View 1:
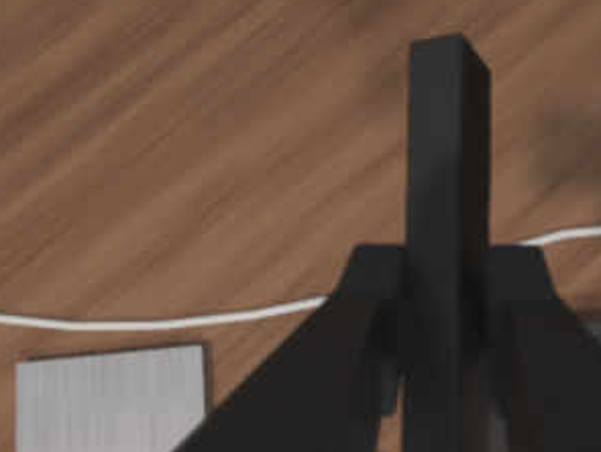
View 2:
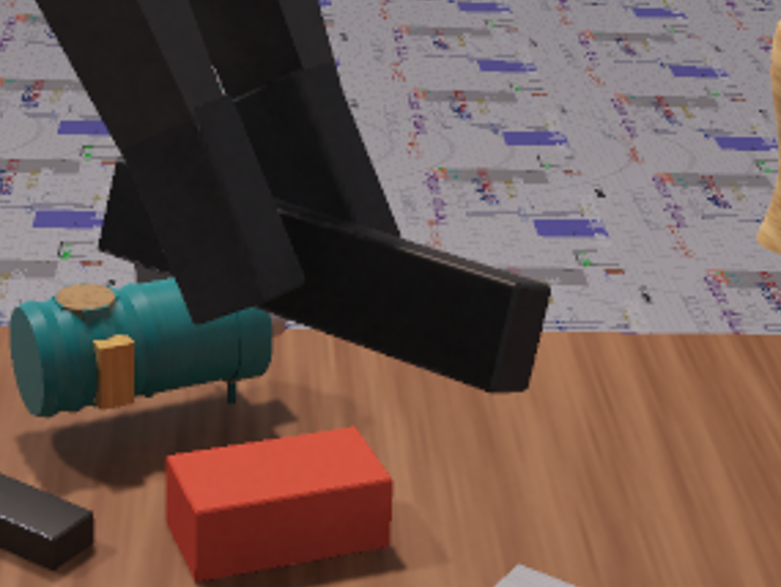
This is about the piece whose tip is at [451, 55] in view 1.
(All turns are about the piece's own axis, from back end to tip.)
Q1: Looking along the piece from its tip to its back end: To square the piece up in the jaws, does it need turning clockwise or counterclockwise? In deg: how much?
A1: Counterclockwise, 20 degrees
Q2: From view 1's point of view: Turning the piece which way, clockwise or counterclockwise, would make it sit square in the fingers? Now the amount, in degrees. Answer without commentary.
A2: Clockwise, 20 degrees
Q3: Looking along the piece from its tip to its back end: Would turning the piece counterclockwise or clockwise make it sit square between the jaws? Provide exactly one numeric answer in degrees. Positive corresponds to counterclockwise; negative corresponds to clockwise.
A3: +20
